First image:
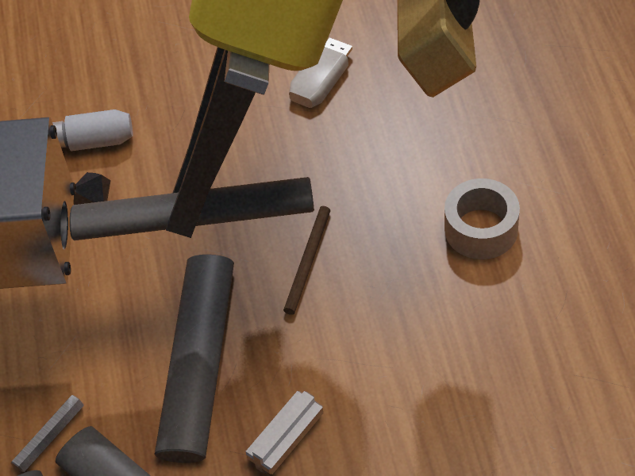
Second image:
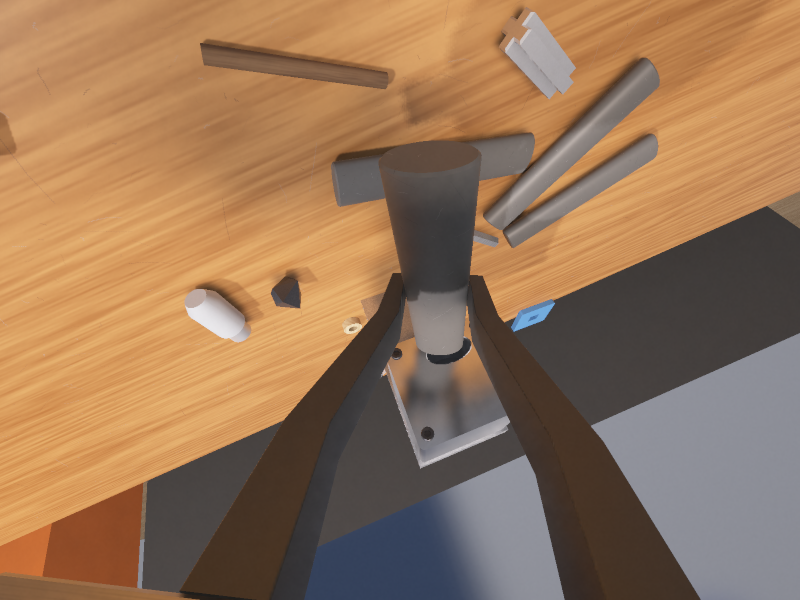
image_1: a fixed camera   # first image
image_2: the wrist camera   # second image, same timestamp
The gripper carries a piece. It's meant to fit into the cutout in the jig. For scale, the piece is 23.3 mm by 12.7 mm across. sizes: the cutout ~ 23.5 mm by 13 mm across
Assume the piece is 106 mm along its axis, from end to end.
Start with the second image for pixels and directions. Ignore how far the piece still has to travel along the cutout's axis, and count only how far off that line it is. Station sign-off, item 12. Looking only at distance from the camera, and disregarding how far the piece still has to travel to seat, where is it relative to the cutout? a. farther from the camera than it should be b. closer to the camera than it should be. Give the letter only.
a
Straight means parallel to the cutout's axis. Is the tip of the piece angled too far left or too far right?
Too far right
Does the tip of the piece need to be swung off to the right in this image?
No.
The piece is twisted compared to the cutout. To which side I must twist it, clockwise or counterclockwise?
Counterclockwise
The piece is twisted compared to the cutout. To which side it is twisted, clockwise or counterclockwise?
Clockwise
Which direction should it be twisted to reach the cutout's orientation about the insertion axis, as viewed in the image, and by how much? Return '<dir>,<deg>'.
counterclockwise,25
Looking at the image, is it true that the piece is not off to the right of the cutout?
Yes
